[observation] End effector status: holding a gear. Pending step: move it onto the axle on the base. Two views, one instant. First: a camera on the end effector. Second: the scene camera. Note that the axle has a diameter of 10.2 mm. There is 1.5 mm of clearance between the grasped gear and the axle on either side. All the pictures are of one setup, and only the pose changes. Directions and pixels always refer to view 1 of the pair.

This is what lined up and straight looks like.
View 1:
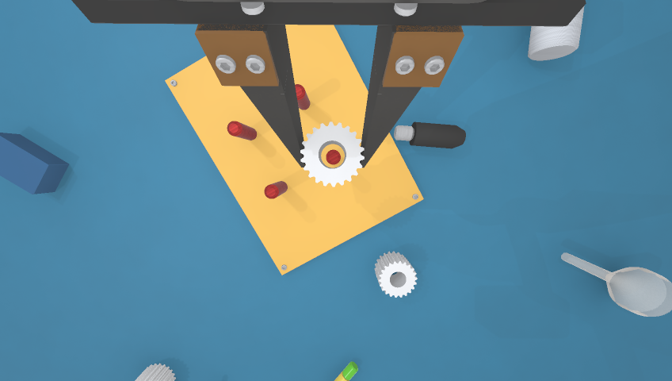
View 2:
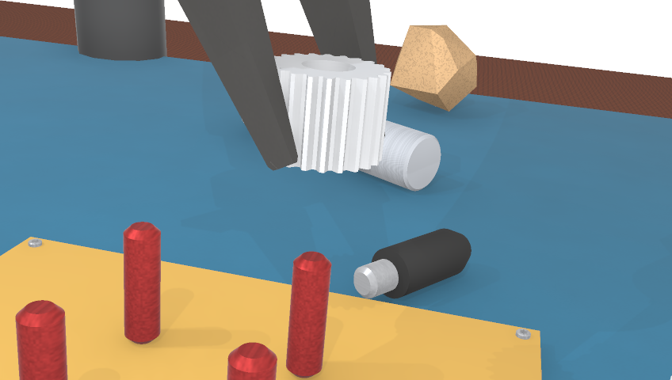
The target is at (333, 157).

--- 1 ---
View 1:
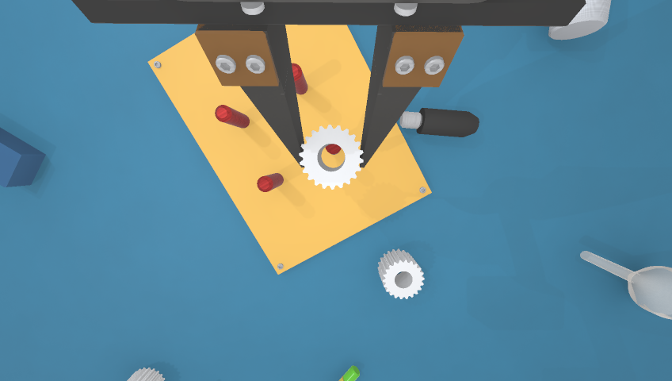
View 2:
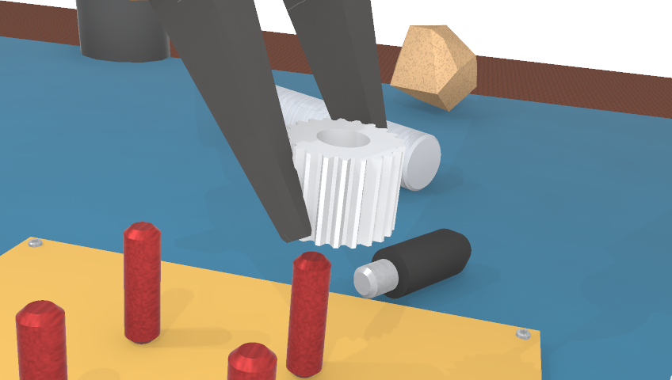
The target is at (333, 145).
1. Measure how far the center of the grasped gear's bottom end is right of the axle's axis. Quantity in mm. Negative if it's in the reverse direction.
0

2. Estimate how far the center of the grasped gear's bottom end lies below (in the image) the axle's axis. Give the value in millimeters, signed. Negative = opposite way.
6

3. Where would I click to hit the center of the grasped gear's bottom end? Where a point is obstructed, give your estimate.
(333, 156)

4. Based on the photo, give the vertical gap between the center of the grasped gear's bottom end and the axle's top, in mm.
13

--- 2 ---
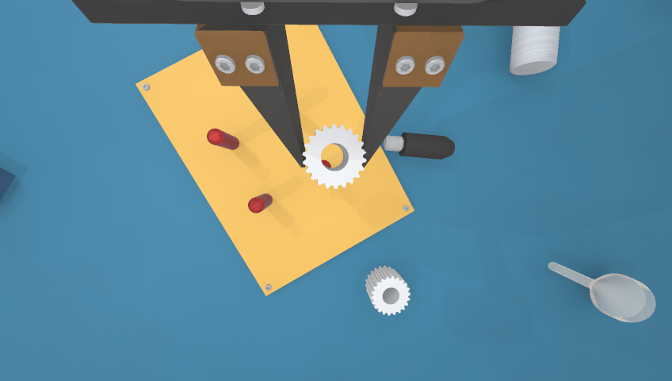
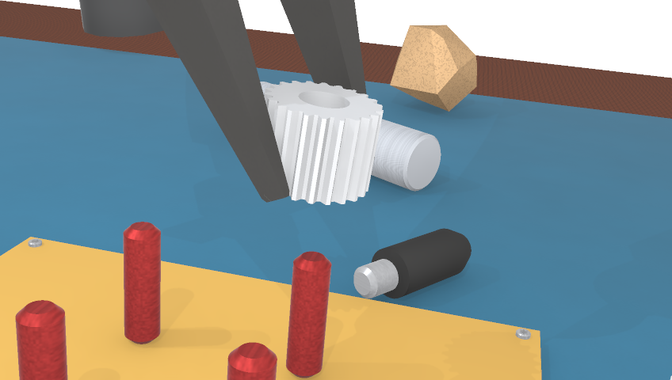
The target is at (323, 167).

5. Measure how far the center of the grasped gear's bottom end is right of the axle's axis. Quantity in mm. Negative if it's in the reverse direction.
4

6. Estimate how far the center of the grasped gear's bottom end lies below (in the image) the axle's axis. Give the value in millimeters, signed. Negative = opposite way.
-6

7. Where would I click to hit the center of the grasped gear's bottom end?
(331, 156)

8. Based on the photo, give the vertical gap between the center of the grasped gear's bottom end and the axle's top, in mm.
19

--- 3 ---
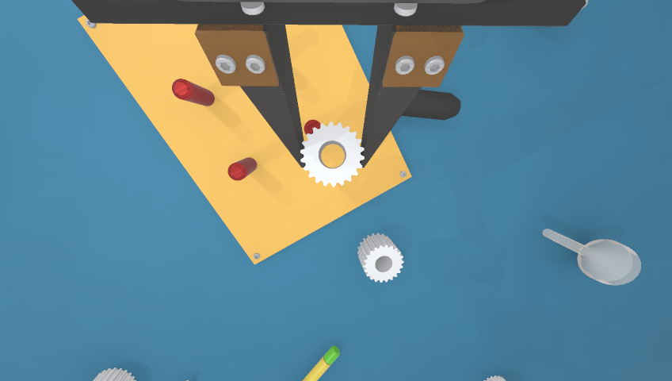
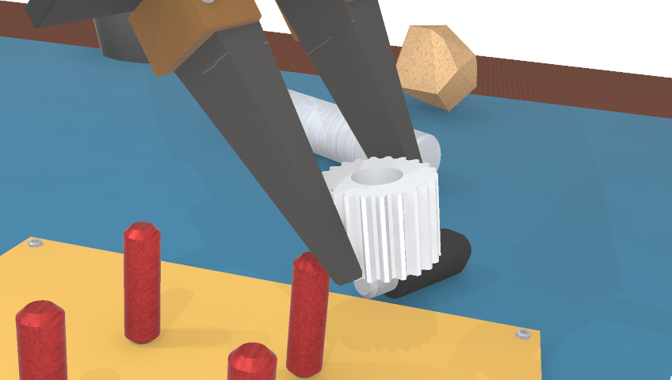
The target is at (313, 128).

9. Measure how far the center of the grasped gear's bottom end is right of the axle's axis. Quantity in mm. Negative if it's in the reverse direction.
11

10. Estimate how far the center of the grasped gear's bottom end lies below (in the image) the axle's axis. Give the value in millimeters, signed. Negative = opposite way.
15

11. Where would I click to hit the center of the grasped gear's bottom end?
(332, 156)

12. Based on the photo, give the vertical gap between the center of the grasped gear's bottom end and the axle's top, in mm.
3
